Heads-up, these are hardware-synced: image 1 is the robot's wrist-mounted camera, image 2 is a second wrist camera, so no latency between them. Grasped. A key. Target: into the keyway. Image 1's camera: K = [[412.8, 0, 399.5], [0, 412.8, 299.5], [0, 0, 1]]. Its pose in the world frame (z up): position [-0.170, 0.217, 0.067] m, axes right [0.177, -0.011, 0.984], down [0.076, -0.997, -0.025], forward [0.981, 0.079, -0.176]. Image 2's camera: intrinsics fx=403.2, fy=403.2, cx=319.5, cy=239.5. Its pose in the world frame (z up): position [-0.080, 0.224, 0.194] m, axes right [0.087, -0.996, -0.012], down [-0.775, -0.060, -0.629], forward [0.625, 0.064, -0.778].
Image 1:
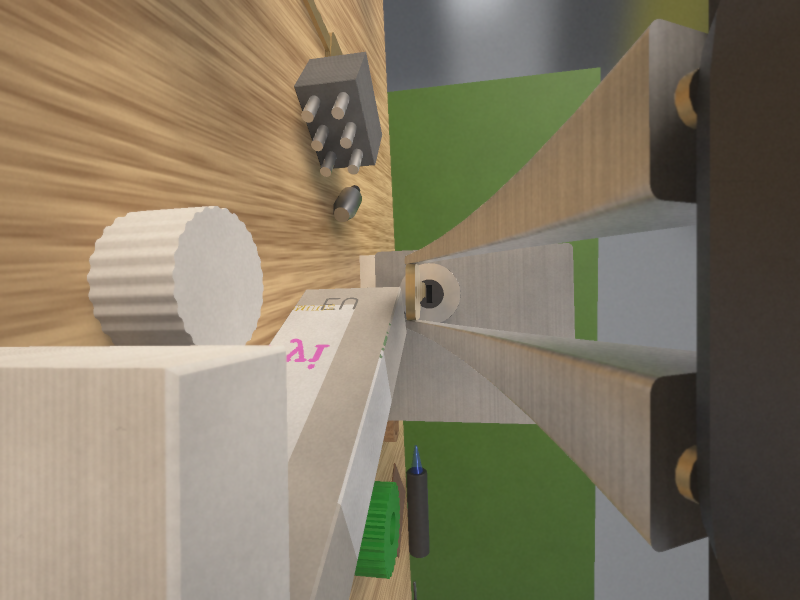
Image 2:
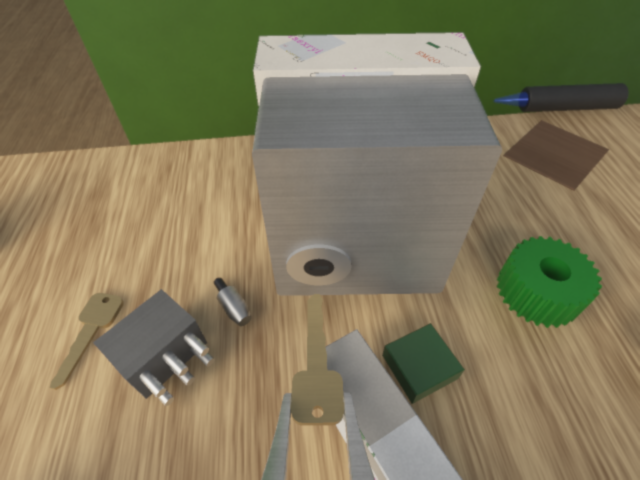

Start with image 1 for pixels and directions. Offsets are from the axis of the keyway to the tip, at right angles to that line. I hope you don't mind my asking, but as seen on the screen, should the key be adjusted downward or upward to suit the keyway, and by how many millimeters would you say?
Downward, 0.9 mm
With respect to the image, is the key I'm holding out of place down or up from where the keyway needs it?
up
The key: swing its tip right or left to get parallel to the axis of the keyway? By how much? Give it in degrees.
Right, 2.3°
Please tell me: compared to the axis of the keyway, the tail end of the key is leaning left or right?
Right
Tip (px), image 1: [423, 292]
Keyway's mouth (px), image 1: [429, 294]
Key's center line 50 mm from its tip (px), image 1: [411, 292]
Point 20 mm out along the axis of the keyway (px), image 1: [424, 294]
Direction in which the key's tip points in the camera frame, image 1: [0.14, -0.02, 0.99]
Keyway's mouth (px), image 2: [318, 267]
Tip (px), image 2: [316, 295]
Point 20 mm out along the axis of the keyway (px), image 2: [319, 307]
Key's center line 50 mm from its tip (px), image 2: [317, 417]
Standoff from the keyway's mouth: 13.4 mm
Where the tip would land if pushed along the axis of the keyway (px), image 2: [316, 269]
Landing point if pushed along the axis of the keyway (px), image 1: [426, 292]
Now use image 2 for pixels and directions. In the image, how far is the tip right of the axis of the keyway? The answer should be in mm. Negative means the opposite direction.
-0.9
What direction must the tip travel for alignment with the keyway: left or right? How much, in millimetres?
Right, 0.9 mm
